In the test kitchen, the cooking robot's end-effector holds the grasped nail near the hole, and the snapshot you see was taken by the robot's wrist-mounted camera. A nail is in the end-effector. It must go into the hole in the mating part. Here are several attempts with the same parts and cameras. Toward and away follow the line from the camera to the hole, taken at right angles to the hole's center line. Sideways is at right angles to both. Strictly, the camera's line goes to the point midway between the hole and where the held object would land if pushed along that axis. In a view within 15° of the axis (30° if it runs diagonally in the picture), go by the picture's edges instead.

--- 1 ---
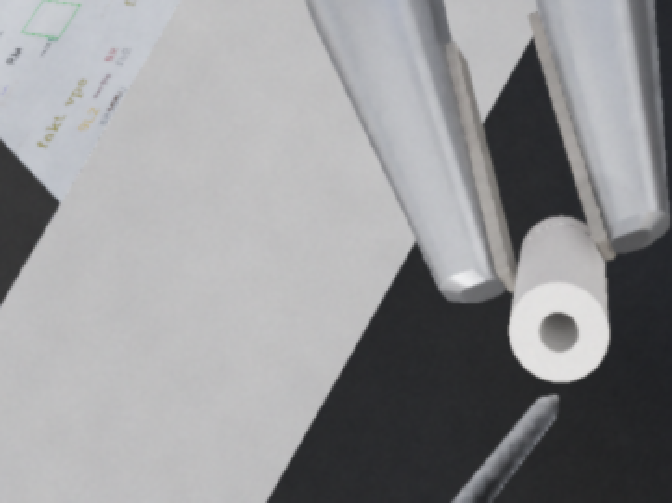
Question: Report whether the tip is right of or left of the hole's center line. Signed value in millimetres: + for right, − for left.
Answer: 0.0
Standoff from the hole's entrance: 15.1 mm

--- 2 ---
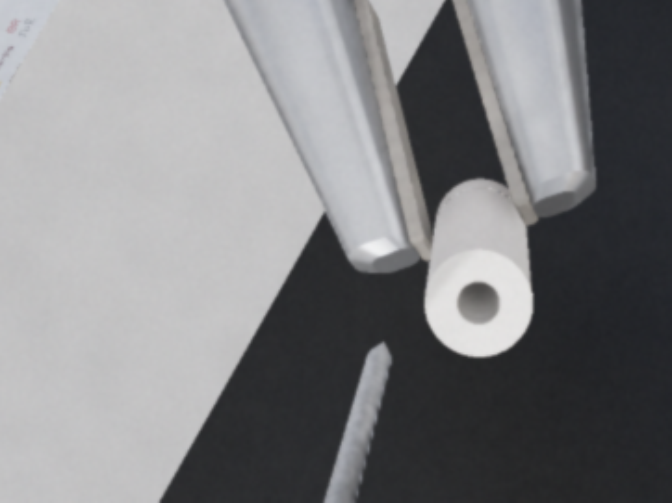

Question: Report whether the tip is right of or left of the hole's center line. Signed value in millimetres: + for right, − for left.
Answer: -9.2
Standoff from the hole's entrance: 0.7 mm

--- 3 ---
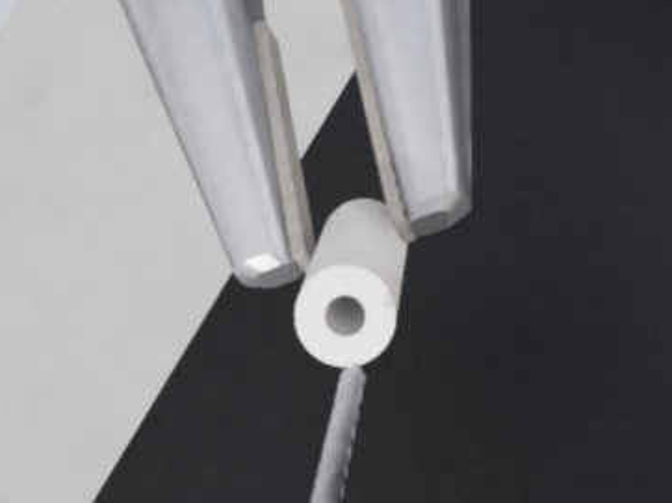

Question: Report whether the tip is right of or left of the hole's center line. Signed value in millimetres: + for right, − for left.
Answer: 2.3
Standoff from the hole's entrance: 8.2 mm

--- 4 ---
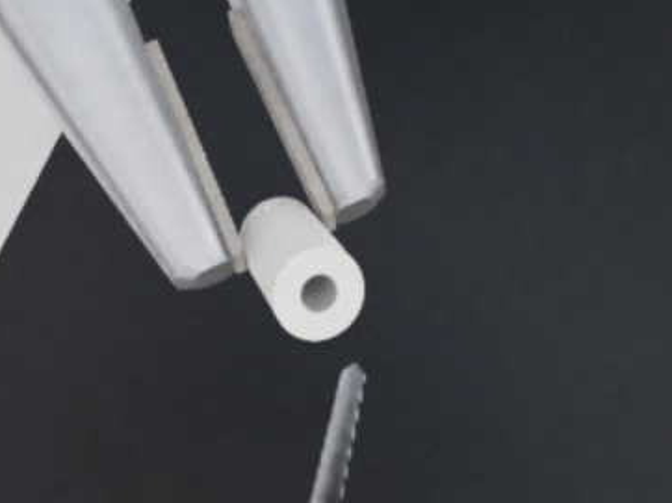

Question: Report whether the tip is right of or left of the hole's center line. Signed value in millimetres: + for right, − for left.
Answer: -1.0
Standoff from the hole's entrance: 23.0 mm

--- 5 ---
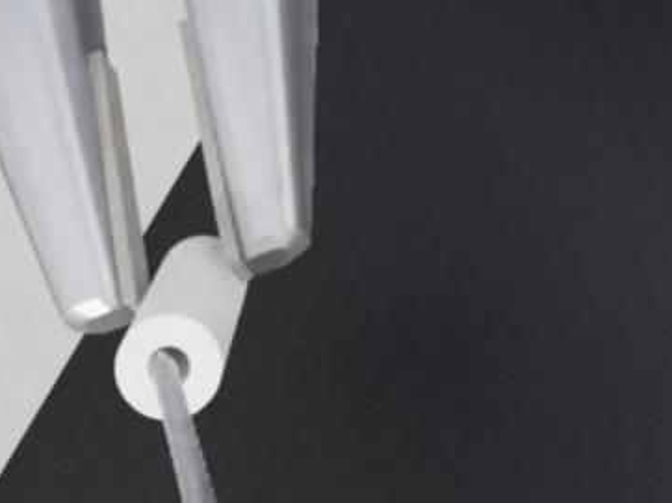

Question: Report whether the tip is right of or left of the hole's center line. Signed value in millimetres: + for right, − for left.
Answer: -1.4
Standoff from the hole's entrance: 5.1 mm

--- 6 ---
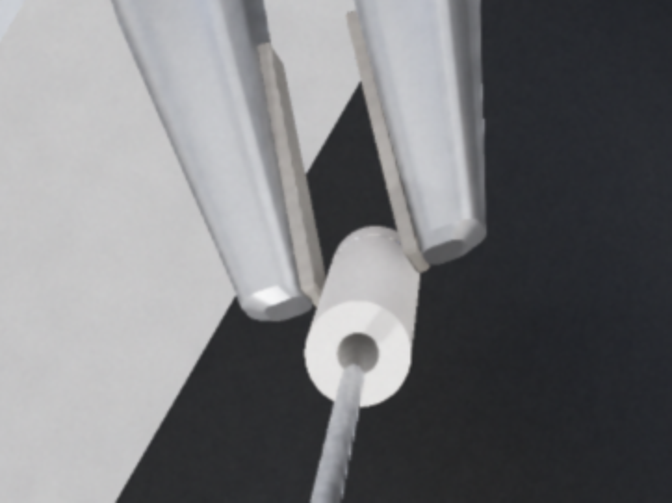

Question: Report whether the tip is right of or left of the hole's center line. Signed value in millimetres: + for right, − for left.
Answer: 0.0
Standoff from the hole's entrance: 2.8 mm

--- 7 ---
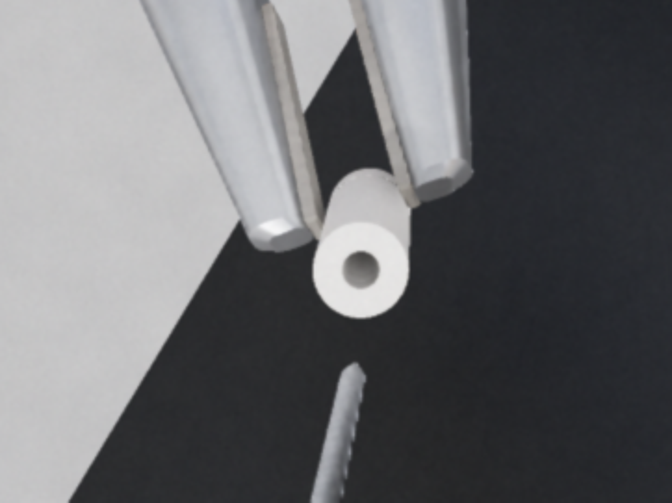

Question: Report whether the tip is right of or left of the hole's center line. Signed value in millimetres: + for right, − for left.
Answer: 0.8
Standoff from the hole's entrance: 18.7 mm

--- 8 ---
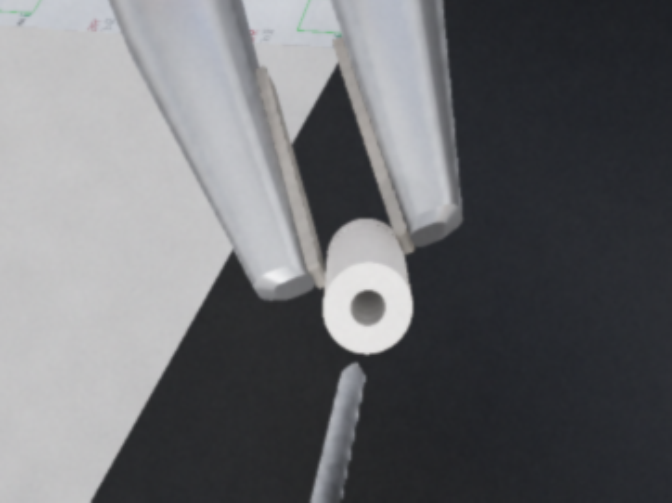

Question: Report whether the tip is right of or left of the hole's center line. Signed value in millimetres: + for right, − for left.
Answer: -1.7

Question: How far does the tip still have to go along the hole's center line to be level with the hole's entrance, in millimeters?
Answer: Can't tell exactly when looking along the axis: probably 19 to 38 mm. A side view would help.
